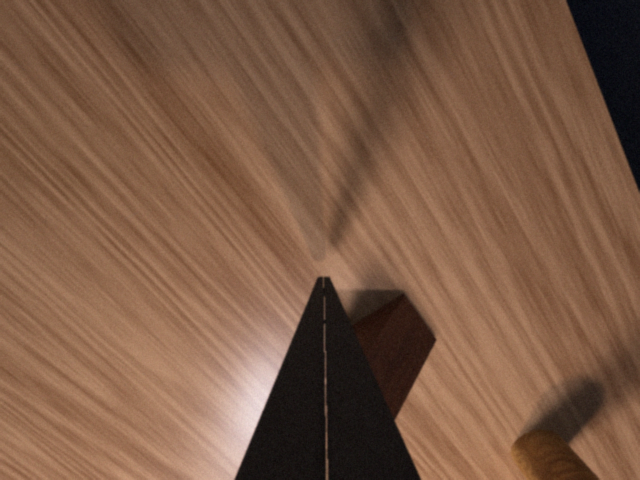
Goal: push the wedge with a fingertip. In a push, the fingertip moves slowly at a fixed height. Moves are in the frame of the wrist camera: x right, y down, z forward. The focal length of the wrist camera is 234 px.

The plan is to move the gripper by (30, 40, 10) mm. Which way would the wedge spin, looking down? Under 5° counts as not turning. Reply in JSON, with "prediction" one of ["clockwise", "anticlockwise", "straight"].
{"prediction": "straight"}

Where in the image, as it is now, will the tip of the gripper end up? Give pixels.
(369, 339)

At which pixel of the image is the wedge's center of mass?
(382, 355)

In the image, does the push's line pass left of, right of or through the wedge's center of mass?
Through it

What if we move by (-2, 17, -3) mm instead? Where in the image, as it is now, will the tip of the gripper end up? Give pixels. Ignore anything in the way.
(321, 310)

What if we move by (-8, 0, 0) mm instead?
(311, 281)
